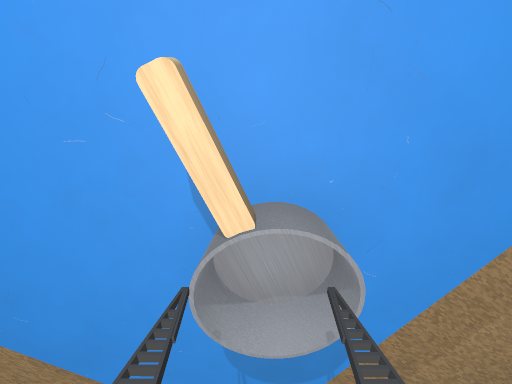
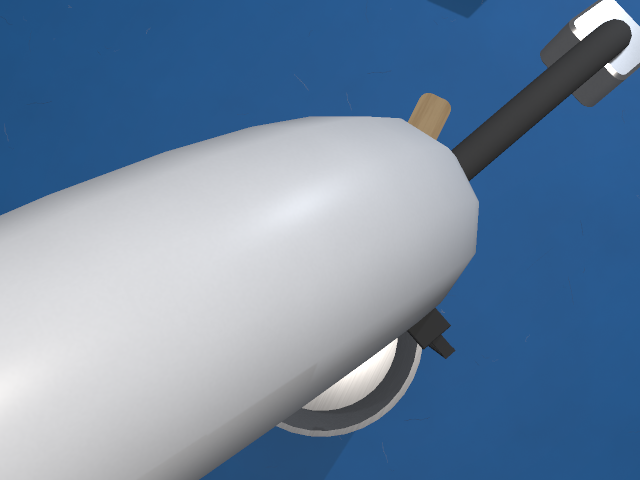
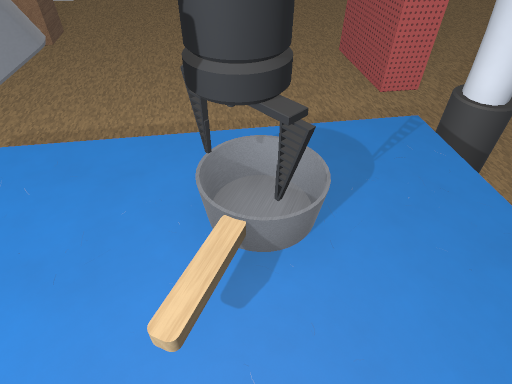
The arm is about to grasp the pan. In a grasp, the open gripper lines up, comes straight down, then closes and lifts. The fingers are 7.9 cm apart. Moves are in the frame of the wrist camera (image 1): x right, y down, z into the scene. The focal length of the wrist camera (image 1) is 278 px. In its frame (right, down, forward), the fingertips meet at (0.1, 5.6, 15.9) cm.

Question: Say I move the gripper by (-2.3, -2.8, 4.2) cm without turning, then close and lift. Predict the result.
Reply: It swings in the fingers, since they grip too far from its center of mass.
